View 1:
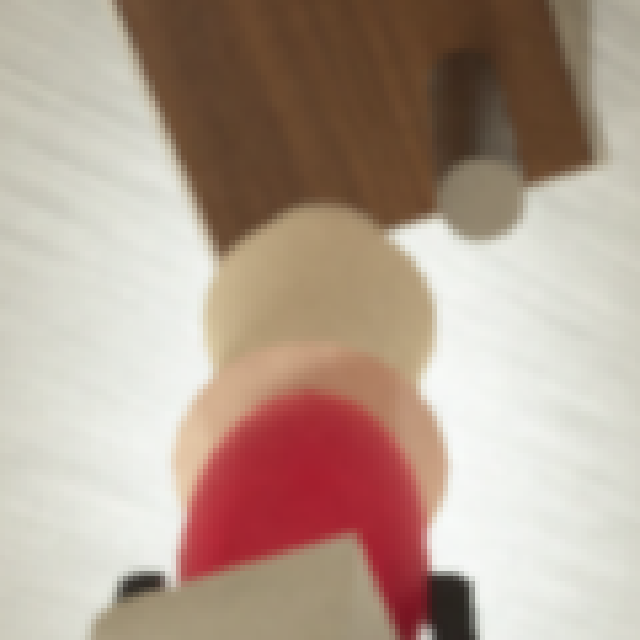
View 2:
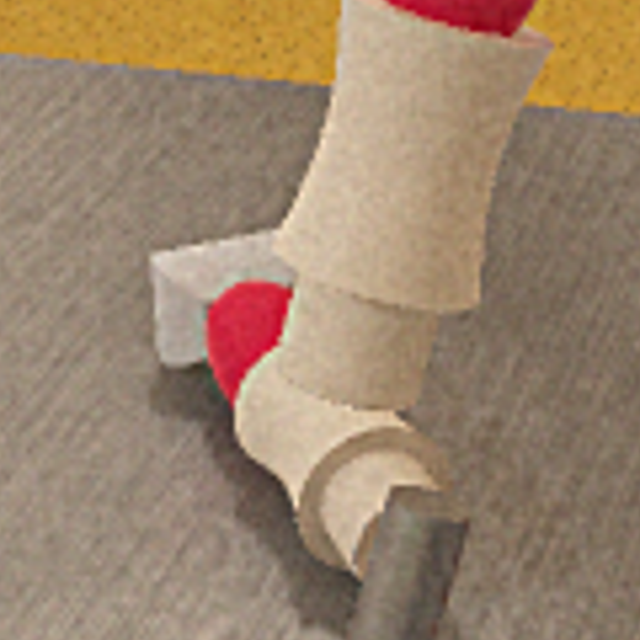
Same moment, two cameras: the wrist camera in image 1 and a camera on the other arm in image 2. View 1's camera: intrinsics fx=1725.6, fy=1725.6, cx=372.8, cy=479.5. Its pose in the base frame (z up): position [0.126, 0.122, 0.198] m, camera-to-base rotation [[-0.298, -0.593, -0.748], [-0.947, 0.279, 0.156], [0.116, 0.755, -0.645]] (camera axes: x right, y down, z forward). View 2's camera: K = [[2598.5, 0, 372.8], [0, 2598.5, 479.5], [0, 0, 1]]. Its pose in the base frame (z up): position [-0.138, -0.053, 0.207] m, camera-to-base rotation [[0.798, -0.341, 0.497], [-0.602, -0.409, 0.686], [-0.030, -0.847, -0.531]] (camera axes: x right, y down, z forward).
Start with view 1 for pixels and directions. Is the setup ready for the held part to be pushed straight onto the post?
Not yet. Shift the held part 17.0 mm right and 5.2 mm closer to the camera. Then push it straight on.
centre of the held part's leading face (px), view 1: (323, 276)
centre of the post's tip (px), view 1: (481, 201)
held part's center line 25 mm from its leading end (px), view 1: (316, 380)
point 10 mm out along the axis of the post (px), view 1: (487, 235)
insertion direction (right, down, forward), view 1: [0.00, -0.49, 0.87]
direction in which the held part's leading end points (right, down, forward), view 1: [0.00, -0.49, 0.87]
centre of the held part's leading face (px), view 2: (344, 383)
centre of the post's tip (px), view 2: (431, 502)
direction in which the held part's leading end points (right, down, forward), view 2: [-0.26, 0.91, 0.31]
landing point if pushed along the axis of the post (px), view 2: (330, 436)
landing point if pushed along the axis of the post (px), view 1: (324, 253)

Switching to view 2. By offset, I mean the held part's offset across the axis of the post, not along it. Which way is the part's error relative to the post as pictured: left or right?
Left

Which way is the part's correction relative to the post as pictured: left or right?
Right
